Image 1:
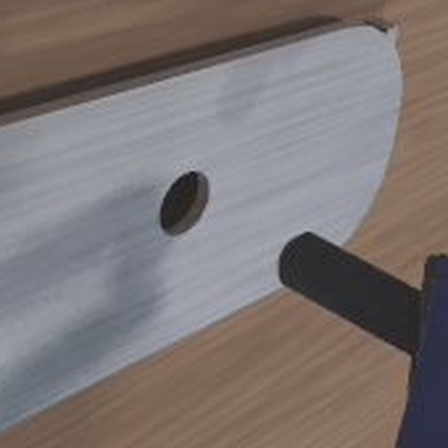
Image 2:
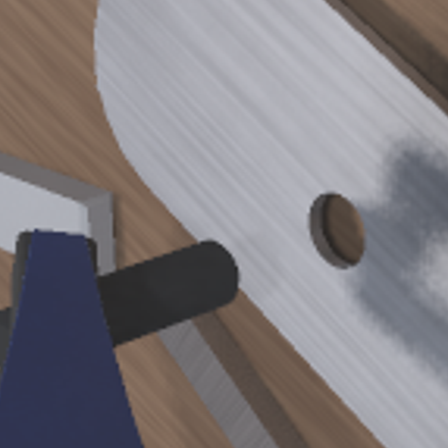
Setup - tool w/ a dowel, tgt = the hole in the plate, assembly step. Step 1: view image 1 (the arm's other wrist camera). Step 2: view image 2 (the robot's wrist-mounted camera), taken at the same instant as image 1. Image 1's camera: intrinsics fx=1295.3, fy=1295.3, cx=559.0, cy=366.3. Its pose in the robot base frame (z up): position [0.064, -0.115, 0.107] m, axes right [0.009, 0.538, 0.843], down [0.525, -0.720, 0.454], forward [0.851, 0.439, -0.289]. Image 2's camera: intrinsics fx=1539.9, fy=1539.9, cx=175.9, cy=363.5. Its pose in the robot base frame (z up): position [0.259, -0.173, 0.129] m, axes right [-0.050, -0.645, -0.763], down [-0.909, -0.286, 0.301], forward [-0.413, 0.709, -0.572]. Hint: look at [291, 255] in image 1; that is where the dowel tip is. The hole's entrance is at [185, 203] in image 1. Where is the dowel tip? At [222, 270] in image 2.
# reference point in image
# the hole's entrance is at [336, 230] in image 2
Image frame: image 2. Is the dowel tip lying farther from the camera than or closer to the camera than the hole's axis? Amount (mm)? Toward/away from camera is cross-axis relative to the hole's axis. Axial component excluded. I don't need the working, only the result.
farther, 1 mm

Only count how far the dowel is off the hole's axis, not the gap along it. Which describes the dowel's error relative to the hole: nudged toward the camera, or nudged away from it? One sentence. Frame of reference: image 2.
It's nudged away from the camera.
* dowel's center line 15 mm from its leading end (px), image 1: [386, 307]
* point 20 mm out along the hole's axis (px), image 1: [304, 269]
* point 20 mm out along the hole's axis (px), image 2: [209, 276]
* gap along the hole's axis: 17 mm
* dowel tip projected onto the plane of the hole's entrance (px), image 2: [332, 231]
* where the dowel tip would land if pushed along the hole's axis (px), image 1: [188, 198]

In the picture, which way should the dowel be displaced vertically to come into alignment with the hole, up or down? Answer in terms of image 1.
Down

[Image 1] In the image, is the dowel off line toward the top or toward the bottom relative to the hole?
Toward the top
